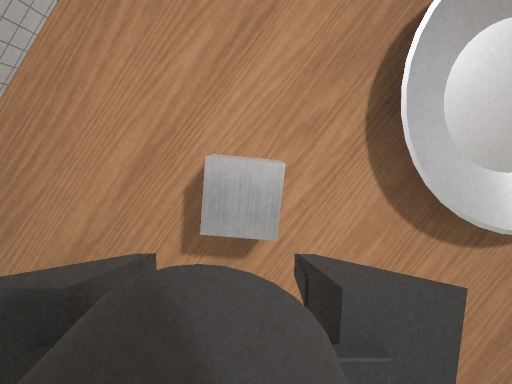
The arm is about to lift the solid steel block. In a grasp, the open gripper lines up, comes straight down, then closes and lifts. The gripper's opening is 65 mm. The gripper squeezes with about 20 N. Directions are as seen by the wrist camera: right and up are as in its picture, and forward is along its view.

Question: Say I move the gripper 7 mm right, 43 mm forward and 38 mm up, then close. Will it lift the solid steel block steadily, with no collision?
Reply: Yes.

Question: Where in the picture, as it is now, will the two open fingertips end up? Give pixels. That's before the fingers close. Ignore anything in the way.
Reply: [190, 185] and [296, 185]

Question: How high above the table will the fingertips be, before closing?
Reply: 14 mm
